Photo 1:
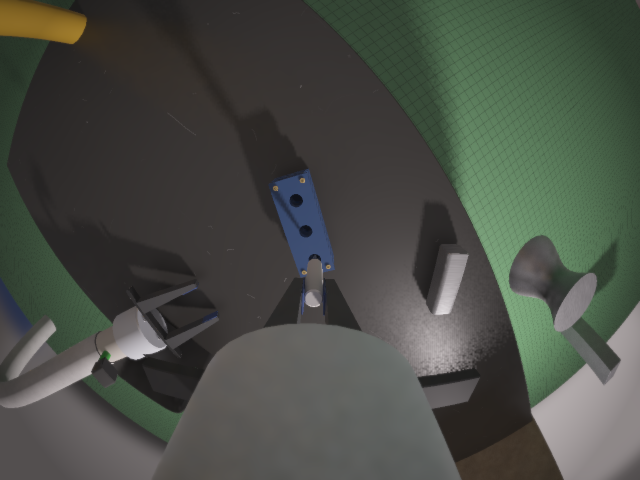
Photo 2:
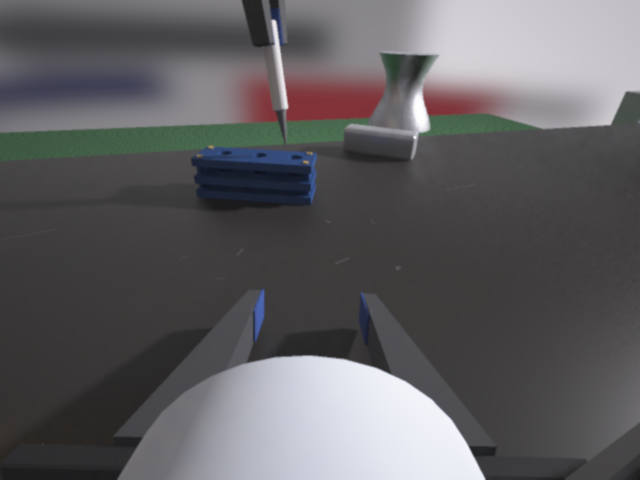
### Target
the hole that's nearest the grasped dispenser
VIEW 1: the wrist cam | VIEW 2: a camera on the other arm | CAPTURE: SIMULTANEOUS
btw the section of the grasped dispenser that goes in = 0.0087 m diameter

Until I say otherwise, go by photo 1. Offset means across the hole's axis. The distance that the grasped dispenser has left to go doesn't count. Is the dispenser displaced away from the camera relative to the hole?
No
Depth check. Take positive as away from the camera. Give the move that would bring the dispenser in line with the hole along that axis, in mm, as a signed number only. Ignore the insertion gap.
+9.4
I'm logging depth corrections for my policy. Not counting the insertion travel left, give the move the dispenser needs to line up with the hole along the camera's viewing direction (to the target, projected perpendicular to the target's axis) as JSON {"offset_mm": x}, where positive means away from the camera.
{"offset_mm": 9.4}
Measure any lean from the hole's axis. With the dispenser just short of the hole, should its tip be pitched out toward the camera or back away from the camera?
Out toward the camera
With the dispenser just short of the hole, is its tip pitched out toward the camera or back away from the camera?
Back away from the camera
